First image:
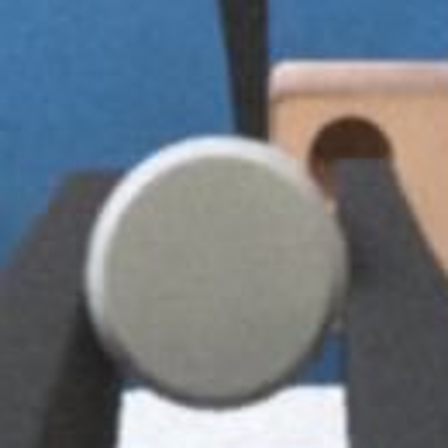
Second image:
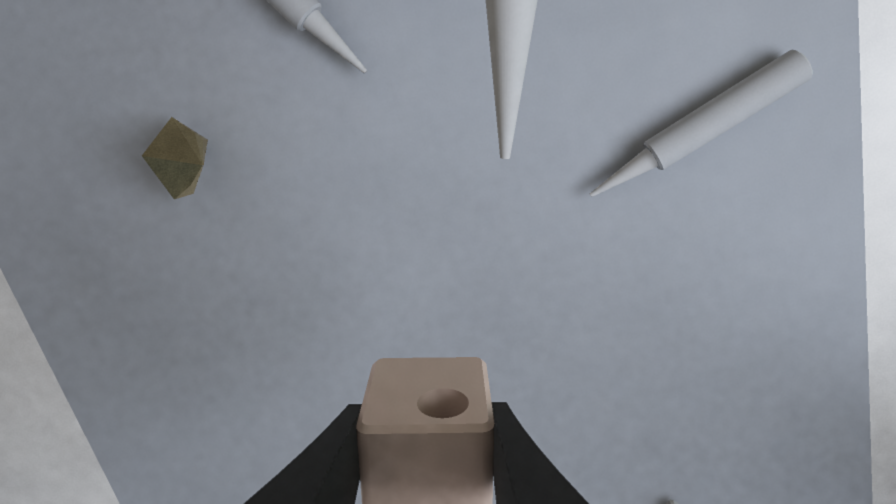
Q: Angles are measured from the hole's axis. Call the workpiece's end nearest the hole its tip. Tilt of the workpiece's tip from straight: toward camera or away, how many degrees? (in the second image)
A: Away, 9°
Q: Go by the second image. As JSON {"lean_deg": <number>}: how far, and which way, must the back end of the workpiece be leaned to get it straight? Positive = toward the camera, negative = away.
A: {"lean_deg": -9}
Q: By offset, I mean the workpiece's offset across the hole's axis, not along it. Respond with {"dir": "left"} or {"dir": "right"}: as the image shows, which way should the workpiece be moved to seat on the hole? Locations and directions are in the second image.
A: {"dir": "left"}
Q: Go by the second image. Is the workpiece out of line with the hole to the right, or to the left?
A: right
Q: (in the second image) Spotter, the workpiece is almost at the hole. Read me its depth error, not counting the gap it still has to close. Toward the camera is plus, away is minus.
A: +3 mm
